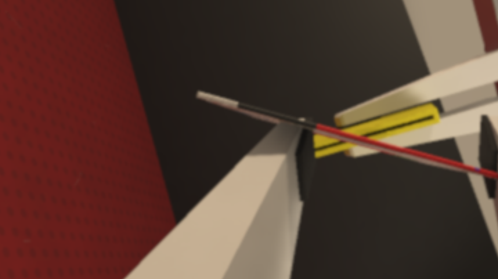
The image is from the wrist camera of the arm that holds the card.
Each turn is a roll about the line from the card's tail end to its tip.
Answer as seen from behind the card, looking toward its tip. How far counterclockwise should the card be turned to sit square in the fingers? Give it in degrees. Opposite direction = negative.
16

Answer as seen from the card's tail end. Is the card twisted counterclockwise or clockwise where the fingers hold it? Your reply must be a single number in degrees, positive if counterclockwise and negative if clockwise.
-16

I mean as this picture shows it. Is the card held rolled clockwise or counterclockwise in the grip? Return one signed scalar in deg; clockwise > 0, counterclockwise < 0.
16

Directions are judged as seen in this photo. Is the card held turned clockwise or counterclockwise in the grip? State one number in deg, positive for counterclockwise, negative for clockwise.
-16
